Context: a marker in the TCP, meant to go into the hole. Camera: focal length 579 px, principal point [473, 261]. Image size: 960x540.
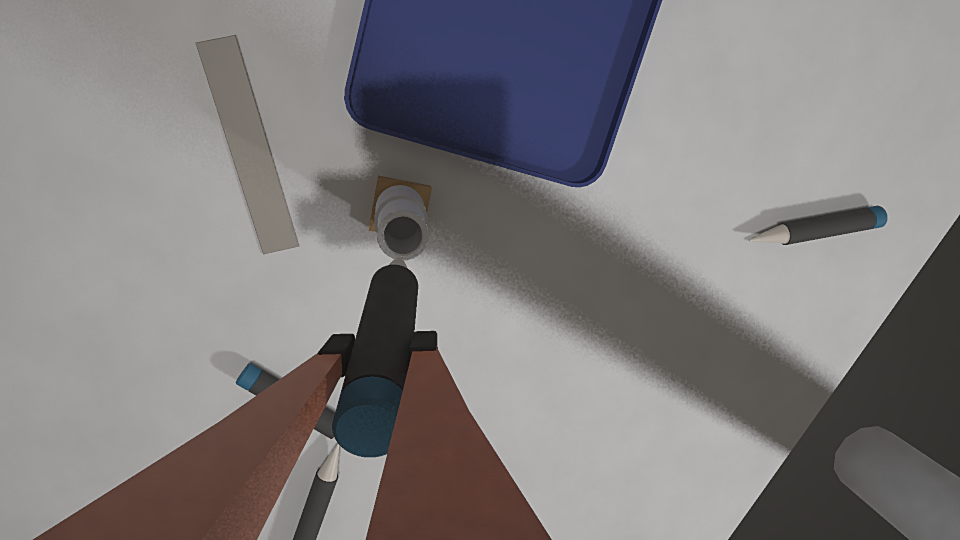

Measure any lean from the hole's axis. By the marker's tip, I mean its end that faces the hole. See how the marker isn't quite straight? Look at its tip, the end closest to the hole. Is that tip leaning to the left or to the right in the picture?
Right

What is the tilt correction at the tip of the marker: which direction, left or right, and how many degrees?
Left, 5°

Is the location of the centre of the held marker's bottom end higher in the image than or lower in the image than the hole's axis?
Higher

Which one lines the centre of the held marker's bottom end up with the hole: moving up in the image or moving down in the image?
Down

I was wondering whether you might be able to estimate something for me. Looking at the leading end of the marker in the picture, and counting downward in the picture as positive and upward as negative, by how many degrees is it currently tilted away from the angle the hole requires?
-7°
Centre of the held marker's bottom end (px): [399, 257]
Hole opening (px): [403, 235]
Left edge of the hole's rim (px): [383, 236]
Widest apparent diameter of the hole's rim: 39 px
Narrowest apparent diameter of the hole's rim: 37 px
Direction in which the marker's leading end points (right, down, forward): [-0.05, -0.38, 0.92]

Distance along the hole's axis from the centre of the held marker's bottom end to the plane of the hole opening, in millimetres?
Hard to tell from nearly end-on: roughly 57 to 88 mm. A side view would settle it.
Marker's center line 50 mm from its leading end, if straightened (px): [402, 302]
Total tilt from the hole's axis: 8°
